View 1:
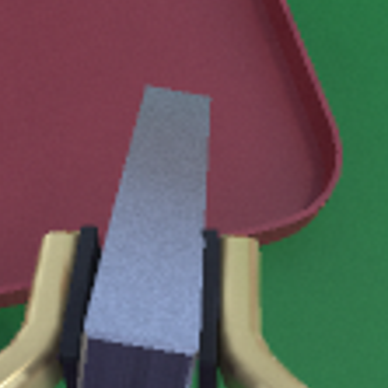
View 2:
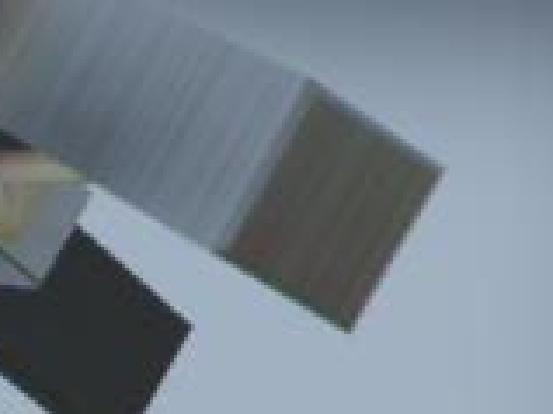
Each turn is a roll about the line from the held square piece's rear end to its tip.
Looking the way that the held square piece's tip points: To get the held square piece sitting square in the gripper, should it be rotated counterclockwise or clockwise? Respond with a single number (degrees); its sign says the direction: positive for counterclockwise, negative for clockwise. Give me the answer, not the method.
11
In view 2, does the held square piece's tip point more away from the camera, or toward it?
toward
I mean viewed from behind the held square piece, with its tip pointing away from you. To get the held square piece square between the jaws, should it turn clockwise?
no
